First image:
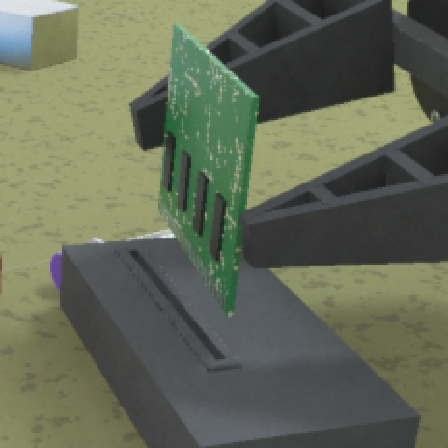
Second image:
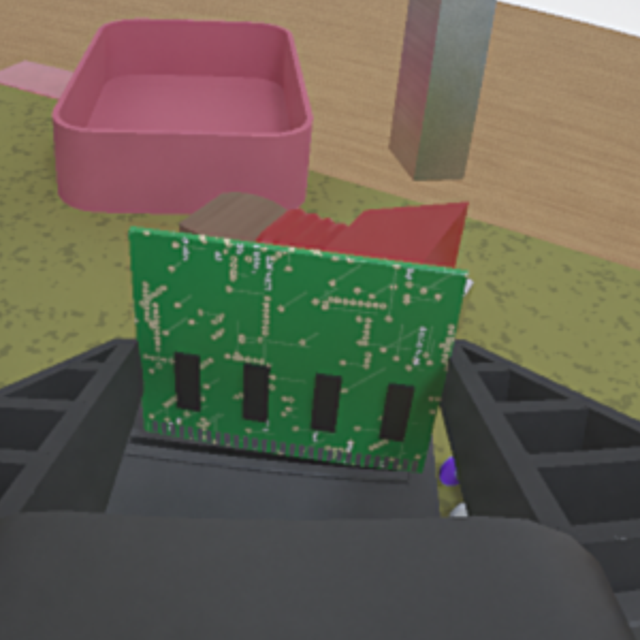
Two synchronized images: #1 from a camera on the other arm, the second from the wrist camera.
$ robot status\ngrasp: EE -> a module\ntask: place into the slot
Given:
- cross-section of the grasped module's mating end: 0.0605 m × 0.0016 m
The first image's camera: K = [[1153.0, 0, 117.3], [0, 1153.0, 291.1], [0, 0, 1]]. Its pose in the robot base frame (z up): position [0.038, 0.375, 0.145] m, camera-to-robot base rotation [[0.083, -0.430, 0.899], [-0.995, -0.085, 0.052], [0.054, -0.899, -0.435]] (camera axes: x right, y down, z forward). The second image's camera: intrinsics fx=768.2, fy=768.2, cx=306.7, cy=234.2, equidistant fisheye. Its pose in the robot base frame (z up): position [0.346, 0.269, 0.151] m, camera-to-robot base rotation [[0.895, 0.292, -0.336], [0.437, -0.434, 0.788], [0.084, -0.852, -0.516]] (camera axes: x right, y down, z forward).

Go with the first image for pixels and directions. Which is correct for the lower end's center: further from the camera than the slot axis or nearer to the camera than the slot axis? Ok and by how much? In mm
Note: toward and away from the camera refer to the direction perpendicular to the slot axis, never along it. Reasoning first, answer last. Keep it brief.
The first image: lower end at [192, 259], slot at [172, 300]
The second image: lower end at [281, 452], slot at [262, 455]
Let g be the gap along the axis, d the offset away from the first image's camera, and s the offset to the right in the first image
s ≈ 4.0 mm
In the first image it looks 10.5 mm out along the axis: 0.9 g + 0.44 d = 10.5
In the second image it looks 4.1 mm across the axis (right is positive): 0.9 d - 0.44 s = 4.1
Solving: g = 8.5 mm, d = 6.5 mm
=> 6.5 mm further
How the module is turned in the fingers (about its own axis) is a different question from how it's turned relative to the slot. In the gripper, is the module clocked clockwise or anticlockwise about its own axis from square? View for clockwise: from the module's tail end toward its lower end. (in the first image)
clockwise
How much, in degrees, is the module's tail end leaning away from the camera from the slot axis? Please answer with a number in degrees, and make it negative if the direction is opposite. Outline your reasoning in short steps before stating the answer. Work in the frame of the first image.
Lower end at [192, 259]
50 mm back along its center line: [211, 62]
If it were straight, that would be at [210, 61]
The difference has a component of 1.0 px nearer to the camera
At about 1.09 px/mm, that's 1.0 / 1.09 = 0.9 mm
Its tail end leans asin(0.9 / 50) = 1° that way, so its lower end points further from the camera
=> -1
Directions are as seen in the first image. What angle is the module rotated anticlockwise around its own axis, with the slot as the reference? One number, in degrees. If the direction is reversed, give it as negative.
-5
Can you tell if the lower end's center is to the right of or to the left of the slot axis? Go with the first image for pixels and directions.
right
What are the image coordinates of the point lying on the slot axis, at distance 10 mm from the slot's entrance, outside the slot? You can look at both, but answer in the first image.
[175, 263]
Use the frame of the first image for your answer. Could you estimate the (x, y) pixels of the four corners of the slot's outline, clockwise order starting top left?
[128, 250], [137, 250], [226, 358], [215, 359]
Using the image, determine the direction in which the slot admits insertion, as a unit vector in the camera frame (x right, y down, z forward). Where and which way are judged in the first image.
[-0.05, 0.90, 0.44]
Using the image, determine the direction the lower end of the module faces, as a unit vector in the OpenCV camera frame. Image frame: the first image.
[-0.06, 0.89, 0.45]
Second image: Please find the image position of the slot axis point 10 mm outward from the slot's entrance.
[264, 425]
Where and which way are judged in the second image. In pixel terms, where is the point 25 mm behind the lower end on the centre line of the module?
[287, 364]
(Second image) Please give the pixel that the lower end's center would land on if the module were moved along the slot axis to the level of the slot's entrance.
[279, 477]
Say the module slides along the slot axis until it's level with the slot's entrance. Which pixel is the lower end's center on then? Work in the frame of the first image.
[189, 290]
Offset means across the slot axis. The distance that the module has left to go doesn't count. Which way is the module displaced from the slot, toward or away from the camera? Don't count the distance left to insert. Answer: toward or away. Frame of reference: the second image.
toward
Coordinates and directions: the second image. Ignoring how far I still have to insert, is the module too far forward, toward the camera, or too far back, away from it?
It's too far forward.
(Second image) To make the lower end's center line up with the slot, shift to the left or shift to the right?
left
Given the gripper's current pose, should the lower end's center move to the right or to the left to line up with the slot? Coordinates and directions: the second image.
left
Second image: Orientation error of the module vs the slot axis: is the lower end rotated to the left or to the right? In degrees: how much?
1° right
